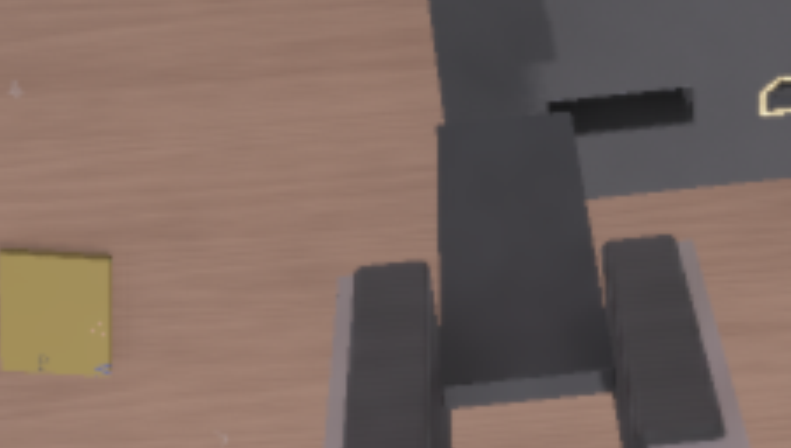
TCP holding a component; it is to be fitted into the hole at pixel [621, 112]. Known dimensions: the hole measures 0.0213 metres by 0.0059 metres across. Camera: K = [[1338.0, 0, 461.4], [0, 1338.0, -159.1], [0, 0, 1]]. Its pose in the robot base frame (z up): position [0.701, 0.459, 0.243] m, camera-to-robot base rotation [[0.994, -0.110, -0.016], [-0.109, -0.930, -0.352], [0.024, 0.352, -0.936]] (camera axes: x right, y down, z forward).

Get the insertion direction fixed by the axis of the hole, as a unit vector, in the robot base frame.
[0.00, 0.00, -1.00]
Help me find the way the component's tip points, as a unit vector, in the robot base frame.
[0.00, 0.04, -1.00]
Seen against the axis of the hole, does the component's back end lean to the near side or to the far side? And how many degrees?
2° to the far side
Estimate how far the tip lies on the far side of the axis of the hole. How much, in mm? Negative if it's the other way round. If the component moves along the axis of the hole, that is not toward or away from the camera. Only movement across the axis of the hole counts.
-5
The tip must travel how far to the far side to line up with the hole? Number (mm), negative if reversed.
5
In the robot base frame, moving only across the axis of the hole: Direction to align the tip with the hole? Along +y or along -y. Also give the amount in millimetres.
4 mm -y
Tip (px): [504, 128]
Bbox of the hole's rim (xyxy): [547, 87, 693, 137]
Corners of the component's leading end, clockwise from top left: [436, 124], [570, 110], [572, 131], [439, 145]
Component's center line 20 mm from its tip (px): [513, 219]
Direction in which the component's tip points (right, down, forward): [-0.03, -0.39, 0.92]
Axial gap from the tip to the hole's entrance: 7 mm
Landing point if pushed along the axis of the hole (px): [501, 100]
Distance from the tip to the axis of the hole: 18 mm
